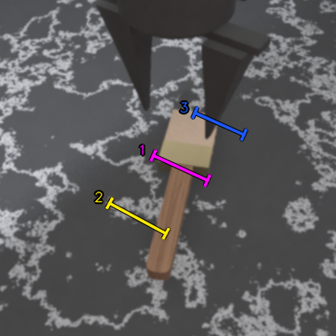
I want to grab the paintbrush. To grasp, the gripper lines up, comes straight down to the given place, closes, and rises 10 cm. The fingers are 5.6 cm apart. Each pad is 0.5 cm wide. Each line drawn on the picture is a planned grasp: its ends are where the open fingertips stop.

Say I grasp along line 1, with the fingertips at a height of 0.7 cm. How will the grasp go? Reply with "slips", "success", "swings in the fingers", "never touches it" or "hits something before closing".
success
